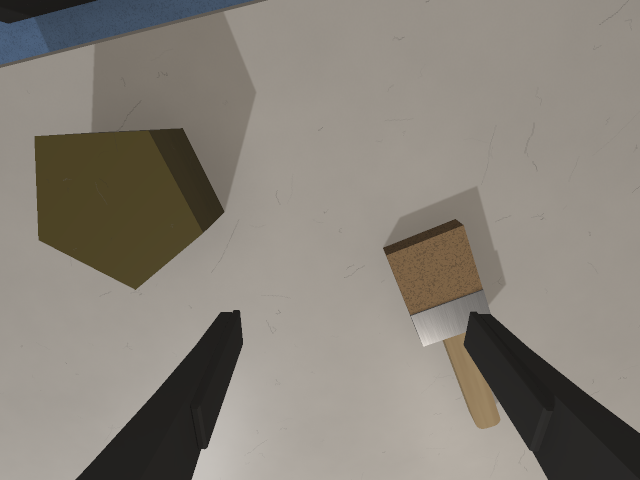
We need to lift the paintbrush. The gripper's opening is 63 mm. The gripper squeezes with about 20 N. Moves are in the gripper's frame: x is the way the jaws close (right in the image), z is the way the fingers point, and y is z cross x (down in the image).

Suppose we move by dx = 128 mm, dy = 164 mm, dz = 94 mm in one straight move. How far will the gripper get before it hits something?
All the way

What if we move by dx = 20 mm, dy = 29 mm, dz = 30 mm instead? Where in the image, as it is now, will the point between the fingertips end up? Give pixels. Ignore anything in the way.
(392, 342)

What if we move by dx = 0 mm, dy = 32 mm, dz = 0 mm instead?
(349, 411)

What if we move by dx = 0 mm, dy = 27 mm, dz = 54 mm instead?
(340, 304)
